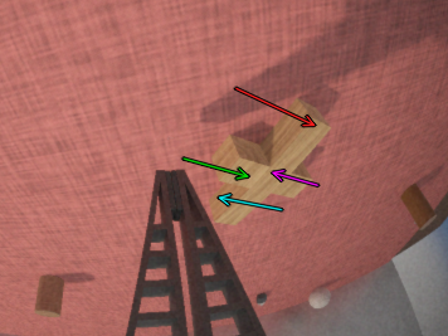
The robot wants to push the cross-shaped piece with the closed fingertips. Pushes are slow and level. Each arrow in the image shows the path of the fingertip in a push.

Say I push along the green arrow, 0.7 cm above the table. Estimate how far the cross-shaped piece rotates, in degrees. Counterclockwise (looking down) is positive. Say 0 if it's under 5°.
21

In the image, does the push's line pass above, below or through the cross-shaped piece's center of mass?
Below it

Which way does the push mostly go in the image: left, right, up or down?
right
